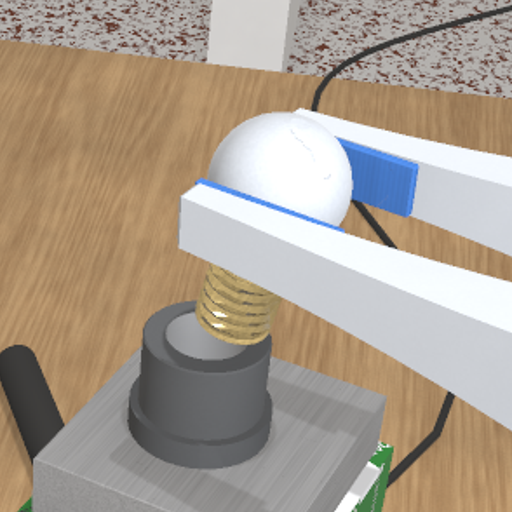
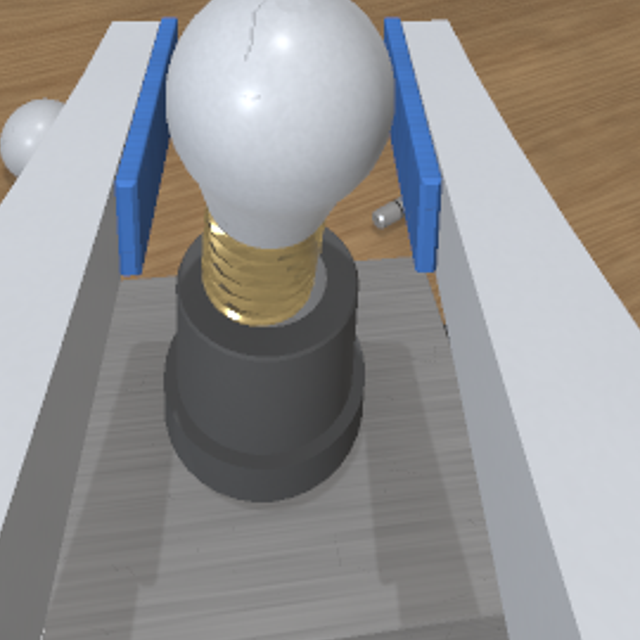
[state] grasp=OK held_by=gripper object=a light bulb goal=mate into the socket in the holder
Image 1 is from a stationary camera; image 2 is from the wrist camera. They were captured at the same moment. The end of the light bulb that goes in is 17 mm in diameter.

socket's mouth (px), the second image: (268, 275)
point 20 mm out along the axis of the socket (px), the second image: (271, 168)
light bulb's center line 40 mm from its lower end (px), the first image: (285, 165)
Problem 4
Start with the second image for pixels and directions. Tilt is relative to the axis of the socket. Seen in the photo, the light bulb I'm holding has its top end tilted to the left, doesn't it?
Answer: No
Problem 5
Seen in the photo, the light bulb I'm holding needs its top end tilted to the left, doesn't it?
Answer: Yes
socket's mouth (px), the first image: (207, 335)
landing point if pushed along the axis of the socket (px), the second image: (257, 310)
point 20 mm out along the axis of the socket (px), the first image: (215, 258)
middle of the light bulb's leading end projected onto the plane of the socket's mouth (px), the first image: (228, 349)
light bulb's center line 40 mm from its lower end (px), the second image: (284, 64)
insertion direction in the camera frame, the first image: [-0.03, 0.82, 0.57]
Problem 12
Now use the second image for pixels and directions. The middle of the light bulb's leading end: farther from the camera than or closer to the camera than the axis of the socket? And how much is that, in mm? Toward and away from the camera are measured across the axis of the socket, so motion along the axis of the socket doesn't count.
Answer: closer, 6.4 mm
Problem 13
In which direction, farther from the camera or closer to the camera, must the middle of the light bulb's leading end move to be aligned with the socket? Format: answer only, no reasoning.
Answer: farther
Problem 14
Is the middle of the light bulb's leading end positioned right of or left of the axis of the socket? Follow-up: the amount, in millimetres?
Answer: left, 1.5 mm
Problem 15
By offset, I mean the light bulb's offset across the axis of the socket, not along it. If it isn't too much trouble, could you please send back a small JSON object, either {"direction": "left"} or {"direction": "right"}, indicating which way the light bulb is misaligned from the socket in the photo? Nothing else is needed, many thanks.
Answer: {"direction": "left"}
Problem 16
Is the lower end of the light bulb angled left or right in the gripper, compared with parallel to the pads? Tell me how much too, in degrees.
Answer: left, 5°
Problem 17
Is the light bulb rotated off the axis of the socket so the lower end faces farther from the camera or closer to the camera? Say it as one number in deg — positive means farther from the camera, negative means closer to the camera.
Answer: 10
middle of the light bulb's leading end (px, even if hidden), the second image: (258, 272)
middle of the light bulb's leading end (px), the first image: (231, 321)
